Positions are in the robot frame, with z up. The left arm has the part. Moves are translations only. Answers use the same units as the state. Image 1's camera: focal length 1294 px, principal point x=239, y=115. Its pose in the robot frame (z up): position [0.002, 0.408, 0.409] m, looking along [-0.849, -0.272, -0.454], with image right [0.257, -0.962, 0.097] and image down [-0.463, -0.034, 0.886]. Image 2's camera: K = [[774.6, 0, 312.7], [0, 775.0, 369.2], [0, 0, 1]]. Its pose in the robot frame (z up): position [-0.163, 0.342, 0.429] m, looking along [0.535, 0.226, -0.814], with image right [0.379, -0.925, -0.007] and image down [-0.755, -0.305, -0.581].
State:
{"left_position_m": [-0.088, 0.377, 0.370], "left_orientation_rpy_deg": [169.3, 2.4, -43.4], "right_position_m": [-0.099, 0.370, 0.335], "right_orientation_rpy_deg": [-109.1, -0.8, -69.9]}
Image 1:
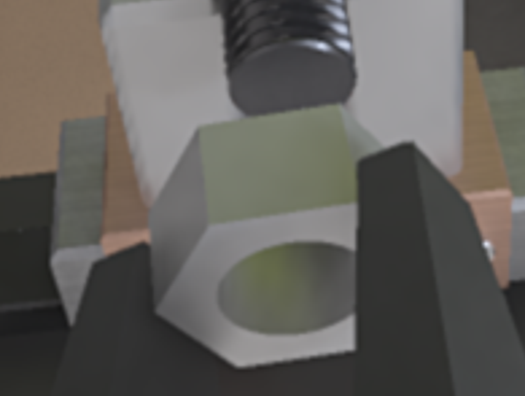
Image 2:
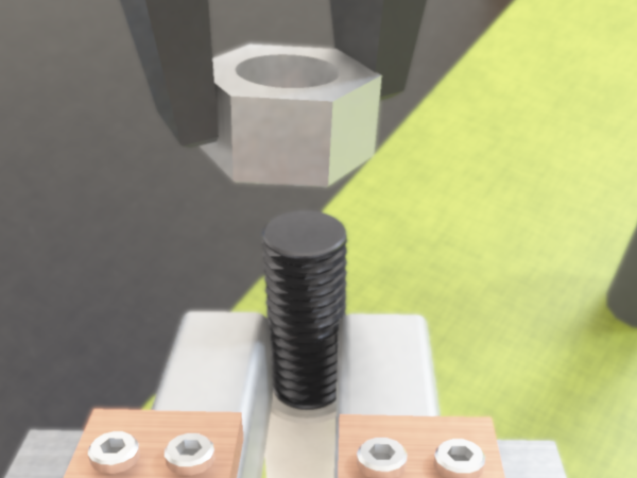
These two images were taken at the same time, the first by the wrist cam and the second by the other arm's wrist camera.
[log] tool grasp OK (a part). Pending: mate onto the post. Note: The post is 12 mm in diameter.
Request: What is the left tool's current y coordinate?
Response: 0.377

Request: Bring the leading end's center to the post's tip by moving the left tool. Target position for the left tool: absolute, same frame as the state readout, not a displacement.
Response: [-0.090, 0.374, 0.359]

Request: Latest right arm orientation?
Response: [-109.1, -0.8, -69.9]
